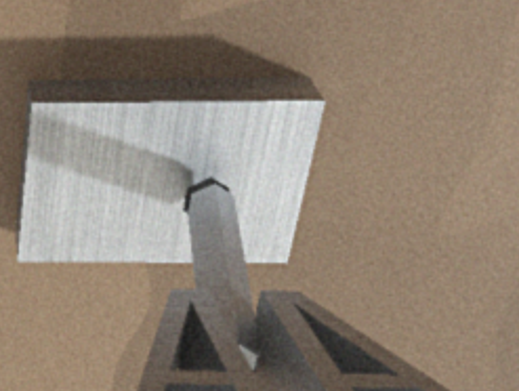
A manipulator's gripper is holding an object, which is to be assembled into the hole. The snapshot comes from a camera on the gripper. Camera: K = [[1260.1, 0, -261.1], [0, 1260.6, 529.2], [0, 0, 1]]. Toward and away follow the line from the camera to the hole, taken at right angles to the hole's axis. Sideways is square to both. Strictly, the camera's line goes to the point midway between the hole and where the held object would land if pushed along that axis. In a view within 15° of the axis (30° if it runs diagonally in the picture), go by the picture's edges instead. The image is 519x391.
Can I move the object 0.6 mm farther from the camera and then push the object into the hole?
Not yet. Tilt the object's tail end 6 degrees right, pivoting on its tip. Then make that move, and push it straight in.

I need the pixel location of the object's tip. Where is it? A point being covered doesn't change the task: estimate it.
(210,204)

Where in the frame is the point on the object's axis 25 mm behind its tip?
(223,299)

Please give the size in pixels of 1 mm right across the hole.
7.7

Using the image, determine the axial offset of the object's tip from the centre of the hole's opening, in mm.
2.9 mm

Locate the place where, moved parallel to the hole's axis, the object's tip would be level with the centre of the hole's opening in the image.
(207,195)

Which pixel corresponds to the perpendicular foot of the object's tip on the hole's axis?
(209,208)
